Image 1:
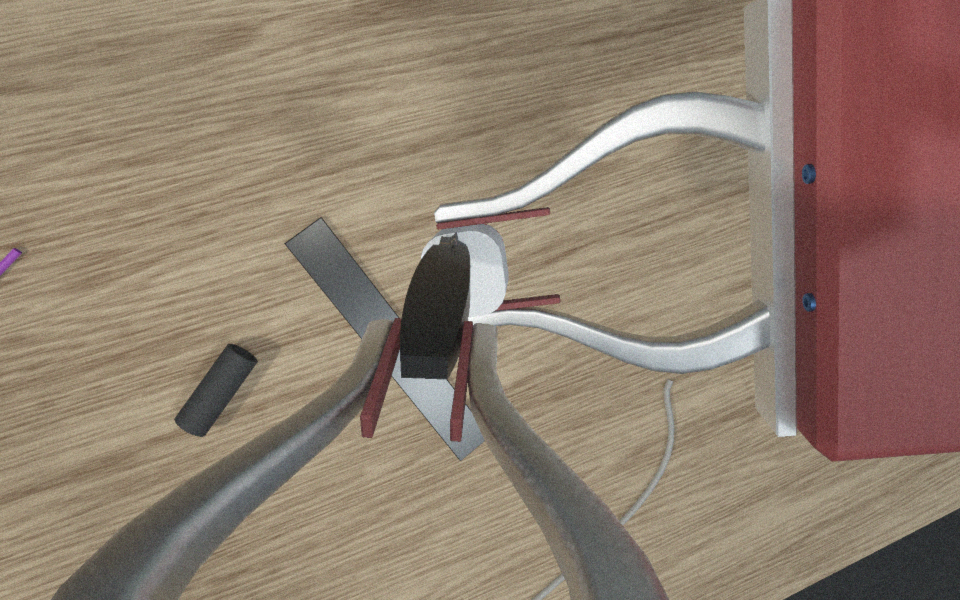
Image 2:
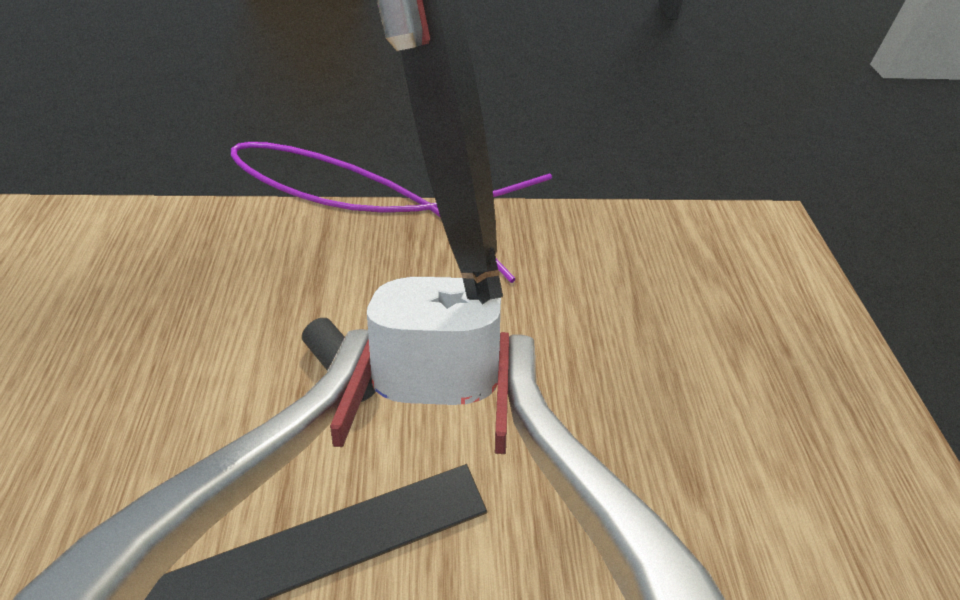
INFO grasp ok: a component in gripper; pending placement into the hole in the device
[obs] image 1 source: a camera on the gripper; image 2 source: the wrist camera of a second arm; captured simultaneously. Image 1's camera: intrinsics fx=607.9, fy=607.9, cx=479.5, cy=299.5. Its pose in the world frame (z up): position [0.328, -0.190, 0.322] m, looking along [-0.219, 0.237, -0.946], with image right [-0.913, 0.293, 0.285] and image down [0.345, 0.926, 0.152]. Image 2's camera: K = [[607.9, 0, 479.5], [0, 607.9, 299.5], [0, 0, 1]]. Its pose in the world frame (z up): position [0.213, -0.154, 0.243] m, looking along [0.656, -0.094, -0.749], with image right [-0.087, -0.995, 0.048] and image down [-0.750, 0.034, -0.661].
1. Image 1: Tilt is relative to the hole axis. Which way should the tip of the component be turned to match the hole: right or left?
Right

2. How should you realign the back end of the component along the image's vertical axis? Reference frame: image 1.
Tilt it up

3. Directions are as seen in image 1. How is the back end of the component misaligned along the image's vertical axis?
Tilted down

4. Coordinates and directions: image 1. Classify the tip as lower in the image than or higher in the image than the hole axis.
higher

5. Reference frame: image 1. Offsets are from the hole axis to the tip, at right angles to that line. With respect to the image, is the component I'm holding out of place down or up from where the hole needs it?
up

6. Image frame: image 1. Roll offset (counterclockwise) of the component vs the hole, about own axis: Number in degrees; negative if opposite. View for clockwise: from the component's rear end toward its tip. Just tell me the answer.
-10

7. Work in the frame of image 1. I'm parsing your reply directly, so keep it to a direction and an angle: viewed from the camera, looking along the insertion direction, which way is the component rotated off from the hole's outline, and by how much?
clockwise 10°

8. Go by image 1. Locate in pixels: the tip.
(452, 243)

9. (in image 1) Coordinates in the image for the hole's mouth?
(456, 267)

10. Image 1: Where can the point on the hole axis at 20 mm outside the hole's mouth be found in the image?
(446, 285)

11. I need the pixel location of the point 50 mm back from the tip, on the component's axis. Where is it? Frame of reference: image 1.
(432, 330)

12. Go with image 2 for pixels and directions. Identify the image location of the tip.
(486, 295)

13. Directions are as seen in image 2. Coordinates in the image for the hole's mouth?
(449, 298)

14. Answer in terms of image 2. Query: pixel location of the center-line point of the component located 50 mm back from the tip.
(430, 22)

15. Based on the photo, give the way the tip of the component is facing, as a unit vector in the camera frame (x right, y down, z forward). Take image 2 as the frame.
[0.18, 0.88, 0.43]

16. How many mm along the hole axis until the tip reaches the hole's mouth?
0.9 mm

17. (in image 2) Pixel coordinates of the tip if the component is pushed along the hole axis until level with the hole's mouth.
(486, 299)

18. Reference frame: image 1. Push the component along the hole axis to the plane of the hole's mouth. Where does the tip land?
(453, 243)

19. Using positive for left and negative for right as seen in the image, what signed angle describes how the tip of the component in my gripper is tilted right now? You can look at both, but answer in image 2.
-11°

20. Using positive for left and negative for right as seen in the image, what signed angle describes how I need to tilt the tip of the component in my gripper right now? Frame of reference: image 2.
11°
